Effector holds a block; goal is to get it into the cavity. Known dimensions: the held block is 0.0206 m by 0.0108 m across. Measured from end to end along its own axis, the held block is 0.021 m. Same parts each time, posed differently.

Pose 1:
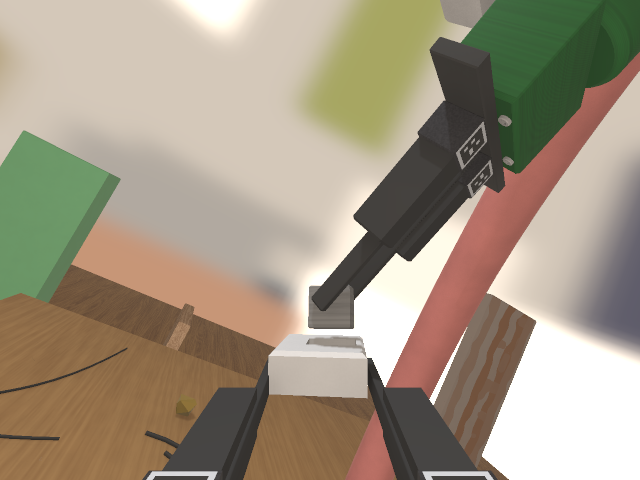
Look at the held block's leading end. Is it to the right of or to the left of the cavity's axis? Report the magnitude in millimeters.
Left, 0.1 mm
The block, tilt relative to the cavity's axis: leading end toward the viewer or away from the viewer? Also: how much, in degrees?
Toward, 12 deg
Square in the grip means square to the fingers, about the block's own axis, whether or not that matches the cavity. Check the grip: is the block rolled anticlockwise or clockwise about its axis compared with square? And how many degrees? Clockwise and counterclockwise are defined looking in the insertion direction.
Anticlockwise, 15 deg
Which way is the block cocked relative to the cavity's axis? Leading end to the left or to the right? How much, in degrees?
0 deg
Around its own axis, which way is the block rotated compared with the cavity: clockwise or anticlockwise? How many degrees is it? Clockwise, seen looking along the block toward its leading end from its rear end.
Clockwise, 11 deg

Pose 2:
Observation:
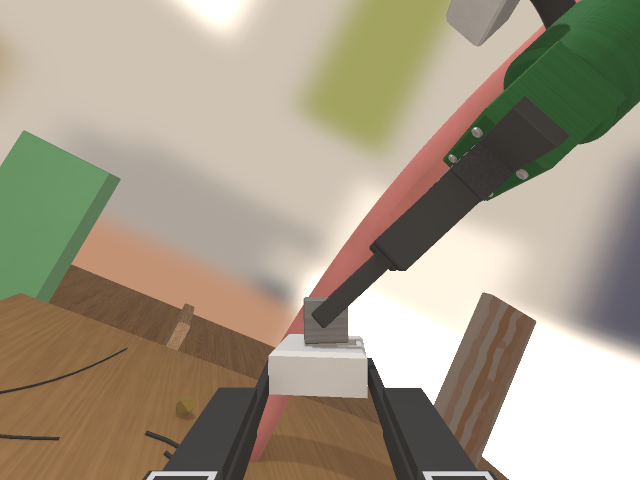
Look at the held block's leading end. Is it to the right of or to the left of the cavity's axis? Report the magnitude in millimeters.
Left, 3.0 mm
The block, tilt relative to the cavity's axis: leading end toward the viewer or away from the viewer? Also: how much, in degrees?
Away, 2 deg
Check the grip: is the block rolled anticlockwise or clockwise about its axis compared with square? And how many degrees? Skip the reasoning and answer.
Anticlockwise, 10 deg
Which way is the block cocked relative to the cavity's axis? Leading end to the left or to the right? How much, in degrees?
Right, 1 deg
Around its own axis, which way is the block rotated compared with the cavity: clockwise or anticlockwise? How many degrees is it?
Anticlockwise, 10 deg
